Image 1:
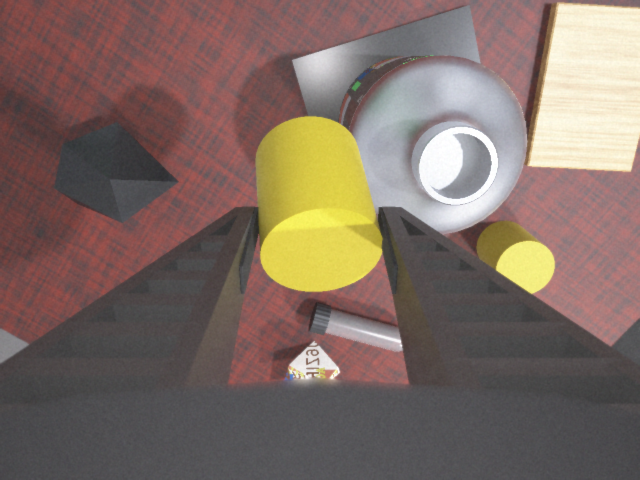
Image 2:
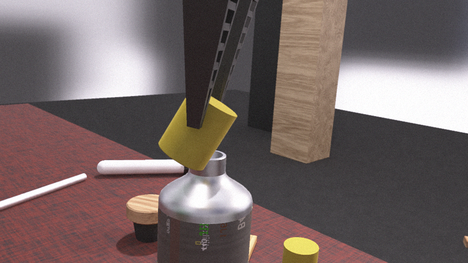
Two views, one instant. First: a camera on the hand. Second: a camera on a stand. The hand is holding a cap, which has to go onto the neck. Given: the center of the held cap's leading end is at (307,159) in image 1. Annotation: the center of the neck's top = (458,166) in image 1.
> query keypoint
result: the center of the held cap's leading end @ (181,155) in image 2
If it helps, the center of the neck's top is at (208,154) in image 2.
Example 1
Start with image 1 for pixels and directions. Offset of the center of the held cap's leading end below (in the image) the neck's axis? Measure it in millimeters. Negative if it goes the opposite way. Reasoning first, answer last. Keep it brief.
Leading end at (307,159), neck at (458,166)
Gap along the axis ≈ 9.0 mm
Pushed straight on, it lands at (308,153)
Its miss has a component of 13.6 px up in the image
Scale that way ≈ 4.11 px/mm
Offset = 13.6 / 4.11 = 3.3 mm
Final answer: -3.3
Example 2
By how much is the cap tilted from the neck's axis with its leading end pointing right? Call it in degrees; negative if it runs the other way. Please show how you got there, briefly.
Leading end at (307,159)
20 mm back along its center line: (317,222)
If it were straight, that would be at (305,178)
The difference has a component of 11.5 px right
At about 5.14 px/mm, that's 11.5 / 5.14 = 2.2 mm
Its rear end leans asin(2.2 / 20) = 6° that way, so its leading end points left
Final answer: -6
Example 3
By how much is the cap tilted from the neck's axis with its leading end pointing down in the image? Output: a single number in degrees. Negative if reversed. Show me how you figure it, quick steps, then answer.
Leading end at (307,159)
20 mm back along its center line: (317,222)
If it were straight, that would be at (305,178)
The difference has a component of 46.5 px down in the image
At about 4.98 px/mm, that's 46.5 / 4.98 = 9.3 mm
Its rear end leans asin(9.3 / 20) = 28° that way, so its leading end points up in the image
Final answer: -28
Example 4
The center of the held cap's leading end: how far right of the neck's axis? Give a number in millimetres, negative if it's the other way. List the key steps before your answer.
Leading end at (307,159), neck at (458,166)
Gap along the axis ≈ 9.0 mm
Pushed straight on, it lands at (308,153)
Its miss has a component of 150.7 px left
Scale that way ≈ 4.13 px/mm
Offset = 150.7 / 4.13 = 36.5 mm
Final answer: -36.5
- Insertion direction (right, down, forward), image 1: [0.00, -0.32, 0.95]
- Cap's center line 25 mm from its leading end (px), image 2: (210,108)
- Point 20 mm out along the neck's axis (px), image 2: (209,117)
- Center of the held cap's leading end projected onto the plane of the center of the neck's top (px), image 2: (180,174)
